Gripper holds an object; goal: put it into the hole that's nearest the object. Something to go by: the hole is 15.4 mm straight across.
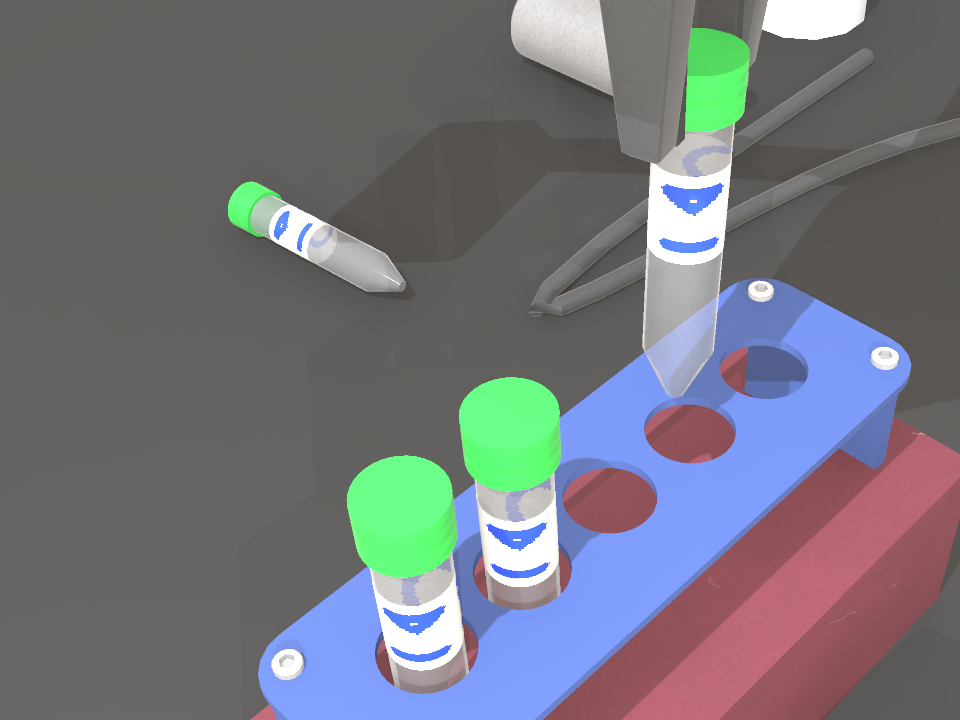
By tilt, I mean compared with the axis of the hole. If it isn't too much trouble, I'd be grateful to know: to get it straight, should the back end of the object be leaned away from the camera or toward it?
Toward
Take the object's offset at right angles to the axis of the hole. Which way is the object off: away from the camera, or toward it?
away
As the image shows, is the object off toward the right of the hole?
No
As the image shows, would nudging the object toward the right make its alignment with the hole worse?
No
